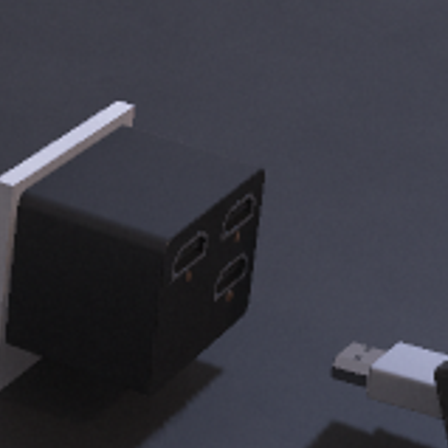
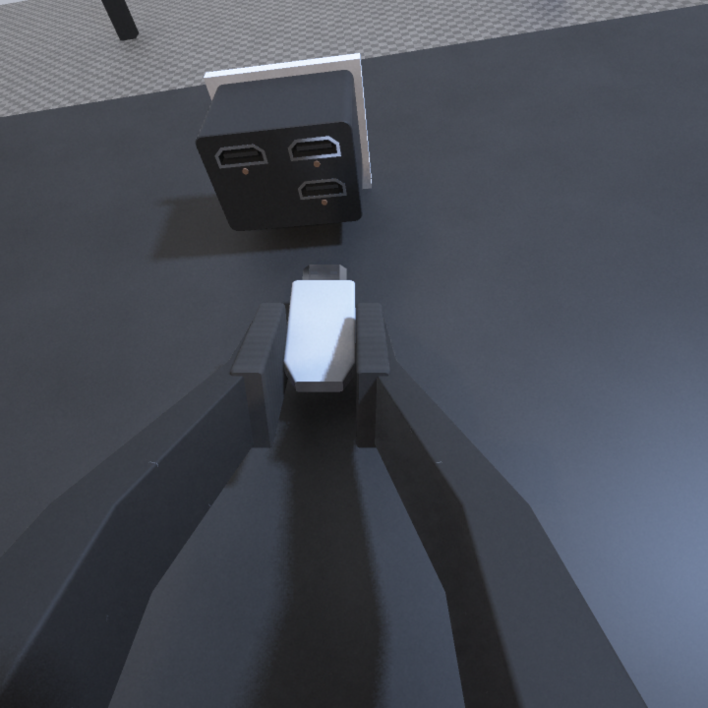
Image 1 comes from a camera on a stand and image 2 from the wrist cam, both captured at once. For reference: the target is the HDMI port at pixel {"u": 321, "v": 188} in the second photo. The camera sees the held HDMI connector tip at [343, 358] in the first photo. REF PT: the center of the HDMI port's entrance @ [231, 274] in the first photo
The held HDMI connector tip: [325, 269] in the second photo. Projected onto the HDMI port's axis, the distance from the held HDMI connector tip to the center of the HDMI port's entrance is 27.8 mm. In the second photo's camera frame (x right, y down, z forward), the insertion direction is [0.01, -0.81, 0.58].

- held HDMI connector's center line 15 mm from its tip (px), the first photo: [408, 376]
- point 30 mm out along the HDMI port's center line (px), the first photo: [357, 316]
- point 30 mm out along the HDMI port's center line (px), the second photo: [316, 247]
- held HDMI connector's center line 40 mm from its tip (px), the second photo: [320, 367]
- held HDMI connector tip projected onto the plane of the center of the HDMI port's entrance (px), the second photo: [328, 215]
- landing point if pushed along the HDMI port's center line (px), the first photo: [227, 318]
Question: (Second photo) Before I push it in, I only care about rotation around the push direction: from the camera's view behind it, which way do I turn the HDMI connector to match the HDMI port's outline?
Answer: Counterclockwise
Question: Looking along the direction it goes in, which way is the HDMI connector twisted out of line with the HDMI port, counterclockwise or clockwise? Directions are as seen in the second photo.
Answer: It's twisted 7° clockwise out of line.
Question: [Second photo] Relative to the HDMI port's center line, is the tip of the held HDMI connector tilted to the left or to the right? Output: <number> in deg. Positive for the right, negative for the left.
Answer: -1
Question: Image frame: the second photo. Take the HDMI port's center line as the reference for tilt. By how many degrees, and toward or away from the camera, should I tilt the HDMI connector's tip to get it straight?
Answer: 3 degrees, toward the camera.
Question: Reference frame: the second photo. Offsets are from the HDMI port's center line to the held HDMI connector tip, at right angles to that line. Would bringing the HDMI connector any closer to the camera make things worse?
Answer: No
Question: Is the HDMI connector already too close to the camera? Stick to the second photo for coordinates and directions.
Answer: No
